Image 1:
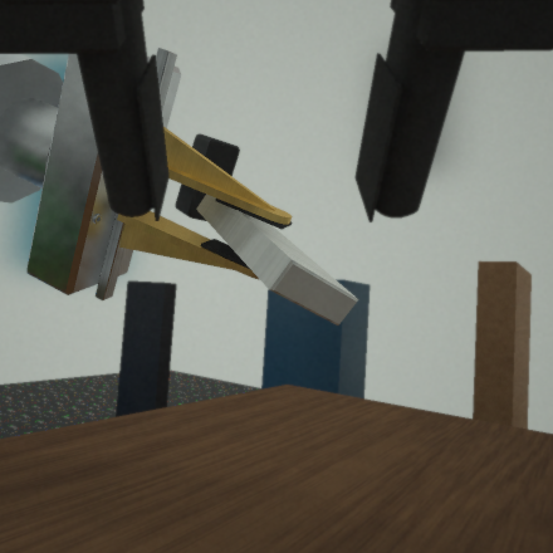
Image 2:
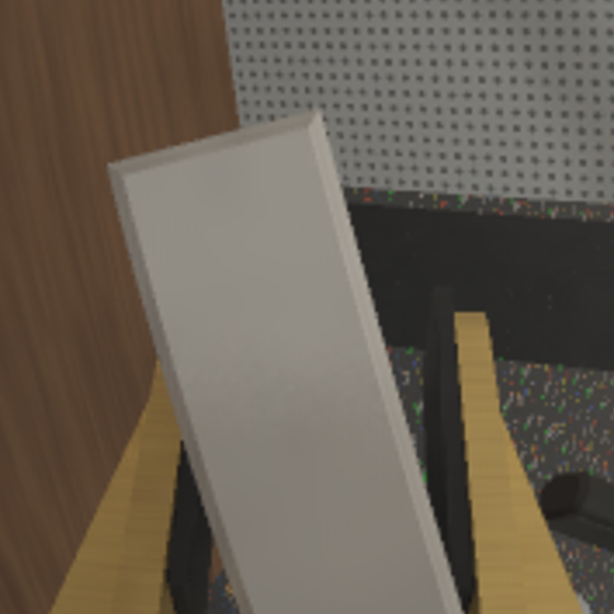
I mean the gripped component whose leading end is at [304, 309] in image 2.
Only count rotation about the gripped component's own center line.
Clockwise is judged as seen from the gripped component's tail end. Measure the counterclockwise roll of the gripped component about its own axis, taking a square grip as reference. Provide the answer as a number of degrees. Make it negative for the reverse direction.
17
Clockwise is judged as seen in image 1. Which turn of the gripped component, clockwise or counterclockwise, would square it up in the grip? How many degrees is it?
counterclockwise, 17°
